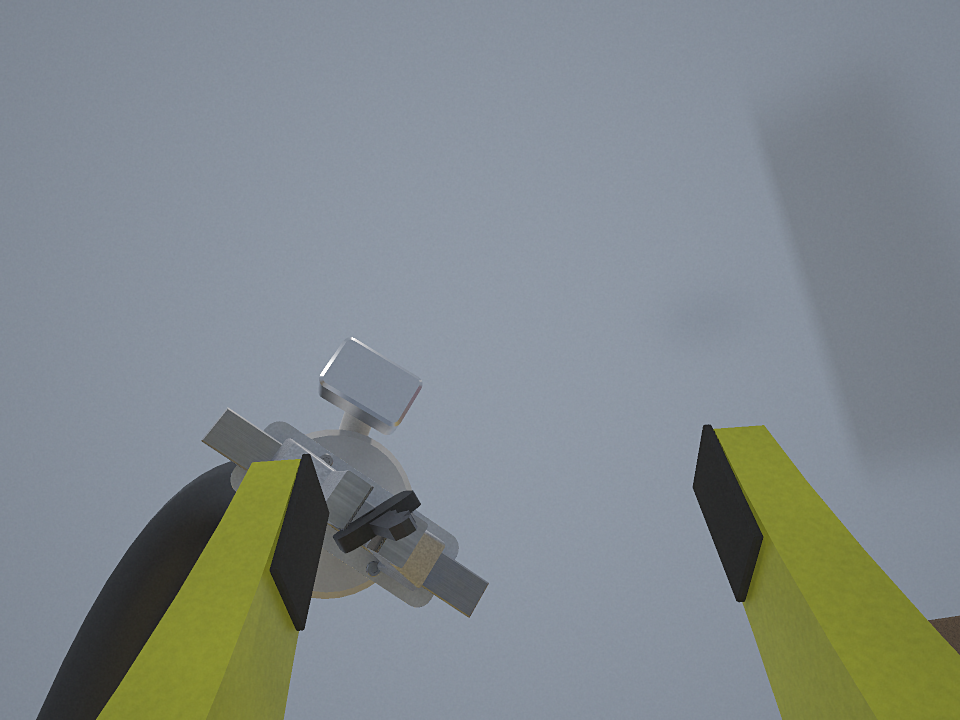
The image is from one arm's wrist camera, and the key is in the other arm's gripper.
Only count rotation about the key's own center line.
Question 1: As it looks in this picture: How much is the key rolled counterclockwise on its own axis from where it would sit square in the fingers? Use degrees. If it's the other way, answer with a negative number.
-25

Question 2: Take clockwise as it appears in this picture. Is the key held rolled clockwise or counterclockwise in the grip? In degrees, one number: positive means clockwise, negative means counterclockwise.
25

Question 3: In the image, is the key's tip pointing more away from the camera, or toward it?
Toward

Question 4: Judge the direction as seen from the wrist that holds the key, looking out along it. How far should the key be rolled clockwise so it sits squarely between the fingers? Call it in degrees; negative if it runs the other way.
25

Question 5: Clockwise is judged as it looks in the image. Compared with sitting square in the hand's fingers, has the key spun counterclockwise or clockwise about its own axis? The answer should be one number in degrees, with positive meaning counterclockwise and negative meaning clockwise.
-25
